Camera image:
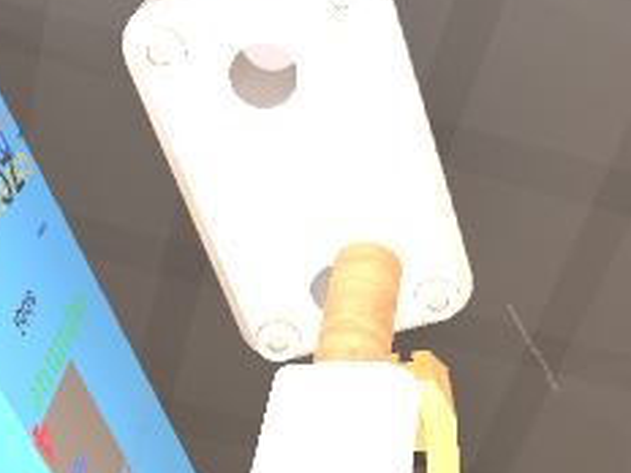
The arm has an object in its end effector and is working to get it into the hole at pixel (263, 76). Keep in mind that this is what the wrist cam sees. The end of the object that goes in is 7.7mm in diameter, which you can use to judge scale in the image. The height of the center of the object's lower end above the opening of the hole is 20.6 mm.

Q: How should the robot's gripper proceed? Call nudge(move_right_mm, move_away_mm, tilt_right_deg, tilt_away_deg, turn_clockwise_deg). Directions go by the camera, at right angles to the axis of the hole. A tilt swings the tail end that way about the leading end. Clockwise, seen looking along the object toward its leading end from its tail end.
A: nudge(-13.8, -14.4, 8, -21, 0)
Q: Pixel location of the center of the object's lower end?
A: (369, 263)
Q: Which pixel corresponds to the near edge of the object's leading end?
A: (370, 240)
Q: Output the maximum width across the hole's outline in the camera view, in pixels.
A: 70 px
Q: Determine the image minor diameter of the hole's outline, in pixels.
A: 66 px
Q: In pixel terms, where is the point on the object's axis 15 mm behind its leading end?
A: (348, 375)
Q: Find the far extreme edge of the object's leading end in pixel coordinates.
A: (368, 284)
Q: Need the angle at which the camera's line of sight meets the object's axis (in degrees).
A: 51 degrees
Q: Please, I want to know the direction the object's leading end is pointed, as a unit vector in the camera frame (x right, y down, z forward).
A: [0.18, -0.72, 0.67]
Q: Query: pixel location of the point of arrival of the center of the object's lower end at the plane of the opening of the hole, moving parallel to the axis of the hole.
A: (364, 186)
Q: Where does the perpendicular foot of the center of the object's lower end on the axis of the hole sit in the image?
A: (249, 136)
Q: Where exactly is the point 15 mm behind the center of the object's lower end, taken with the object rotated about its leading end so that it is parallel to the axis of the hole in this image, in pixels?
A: (373, 338)
